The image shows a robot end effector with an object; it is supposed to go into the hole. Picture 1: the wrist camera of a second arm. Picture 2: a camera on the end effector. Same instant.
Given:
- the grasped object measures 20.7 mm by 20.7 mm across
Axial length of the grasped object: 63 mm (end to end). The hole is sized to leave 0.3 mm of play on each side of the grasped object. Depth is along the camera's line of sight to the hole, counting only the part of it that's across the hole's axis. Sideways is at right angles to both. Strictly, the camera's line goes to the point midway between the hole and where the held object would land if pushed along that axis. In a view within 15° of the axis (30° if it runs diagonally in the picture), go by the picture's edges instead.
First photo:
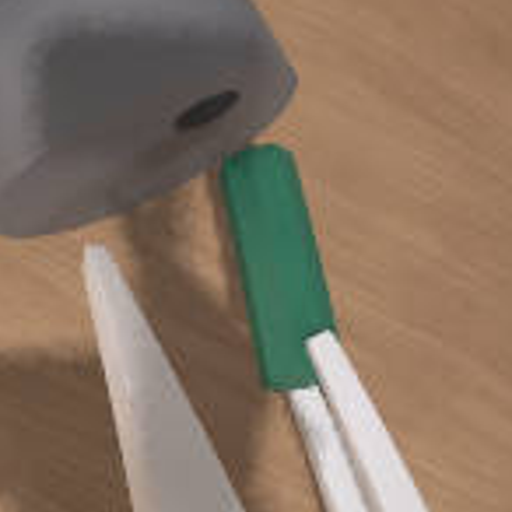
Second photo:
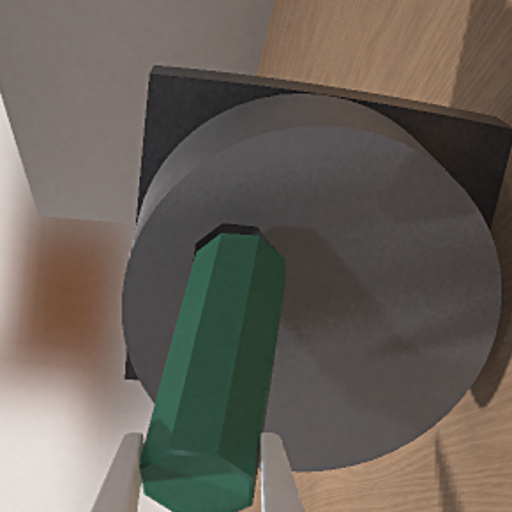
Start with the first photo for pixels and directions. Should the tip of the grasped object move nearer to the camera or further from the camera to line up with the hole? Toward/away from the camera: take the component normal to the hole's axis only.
nearer
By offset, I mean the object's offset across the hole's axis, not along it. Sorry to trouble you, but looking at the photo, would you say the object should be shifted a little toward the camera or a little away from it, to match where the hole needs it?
toward
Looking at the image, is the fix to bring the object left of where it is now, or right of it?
The fix is to bring it left.
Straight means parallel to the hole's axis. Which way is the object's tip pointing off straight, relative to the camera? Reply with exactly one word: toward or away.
away
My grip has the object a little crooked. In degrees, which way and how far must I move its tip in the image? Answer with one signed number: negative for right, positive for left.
11.6°
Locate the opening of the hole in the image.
[206, 111]
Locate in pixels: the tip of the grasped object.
[255, 163]
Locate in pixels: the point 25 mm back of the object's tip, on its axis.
[274, 244]
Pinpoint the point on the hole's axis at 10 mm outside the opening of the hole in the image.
[222, 142]
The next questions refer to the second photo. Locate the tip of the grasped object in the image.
[241, 268]
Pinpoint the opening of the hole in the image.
[234, 263]
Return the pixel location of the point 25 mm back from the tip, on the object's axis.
[225, 342]
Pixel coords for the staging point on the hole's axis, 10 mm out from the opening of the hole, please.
[235, 278]
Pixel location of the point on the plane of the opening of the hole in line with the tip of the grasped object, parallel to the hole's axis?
[238, 239]
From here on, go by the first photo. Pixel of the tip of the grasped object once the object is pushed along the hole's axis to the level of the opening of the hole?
[224, 105]
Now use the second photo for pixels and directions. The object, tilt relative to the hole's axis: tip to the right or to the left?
right
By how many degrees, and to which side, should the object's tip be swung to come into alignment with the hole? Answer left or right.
10.9 degrees, left
